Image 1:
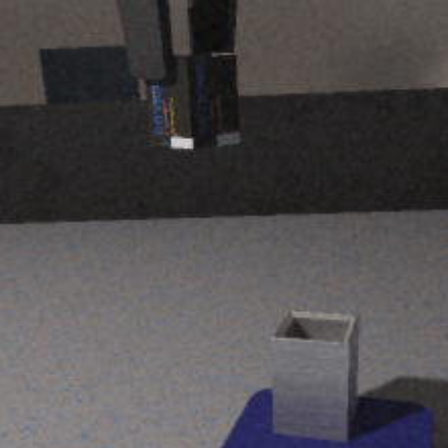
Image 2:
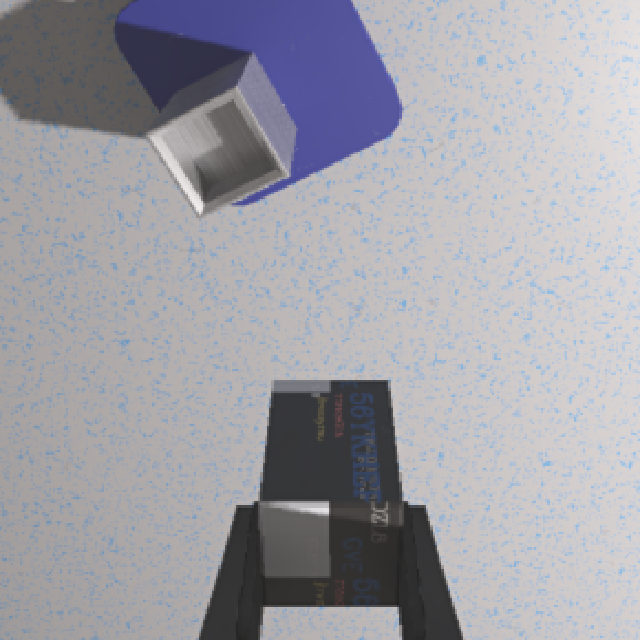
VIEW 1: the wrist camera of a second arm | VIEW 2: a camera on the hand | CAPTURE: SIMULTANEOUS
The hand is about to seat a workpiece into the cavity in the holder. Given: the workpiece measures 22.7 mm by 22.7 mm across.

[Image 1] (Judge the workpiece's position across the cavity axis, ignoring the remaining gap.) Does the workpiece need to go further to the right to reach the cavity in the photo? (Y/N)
Y
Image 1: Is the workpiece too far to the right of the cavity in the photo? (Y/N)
N
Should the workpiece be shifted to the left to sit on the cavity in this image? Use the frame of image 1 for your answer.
No
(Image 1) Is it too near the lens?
Yes
